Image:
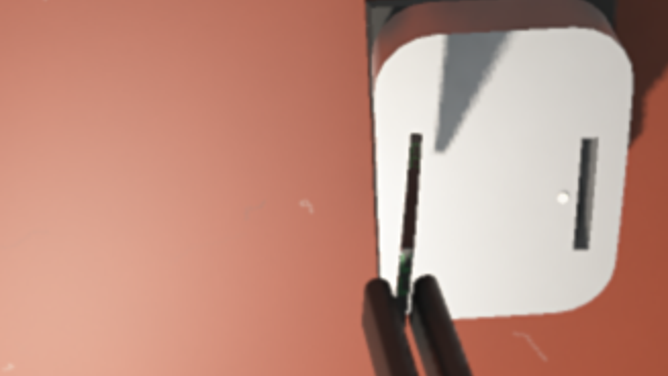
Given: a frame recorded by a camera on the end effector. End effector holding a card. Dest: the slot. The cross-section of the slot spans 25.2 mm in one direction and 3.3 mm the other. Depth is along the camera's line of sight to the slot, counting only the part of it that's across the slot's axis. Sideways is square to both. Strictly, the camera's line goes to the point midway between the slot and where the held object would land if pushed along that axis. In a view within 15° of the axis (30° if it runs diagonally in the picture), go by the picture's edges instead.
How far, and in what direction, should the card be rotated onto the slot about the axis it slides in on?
5 degrees counterclockwise
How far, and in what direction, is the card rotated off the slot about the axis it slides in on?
5 degrees clockwise
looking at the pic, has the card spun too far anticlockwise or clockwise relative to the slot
clockwise
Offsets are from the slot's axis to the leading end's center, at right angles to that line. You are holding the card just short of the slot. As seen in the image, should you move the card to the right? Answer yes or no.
Yes
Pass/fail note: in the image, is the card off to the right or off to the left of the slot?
Off to the left
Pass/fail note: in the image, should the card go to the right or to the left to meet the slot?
To the right
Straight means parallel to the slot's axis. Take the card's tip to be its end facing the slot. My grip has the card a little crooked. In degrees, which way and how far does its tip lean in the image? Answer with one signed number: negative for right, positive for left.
-6°
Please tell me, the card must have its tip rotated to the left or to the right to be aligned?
To the left.
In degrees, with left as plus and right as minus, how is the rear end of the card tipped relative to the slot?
+6°
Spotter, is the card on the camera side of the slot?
Yes
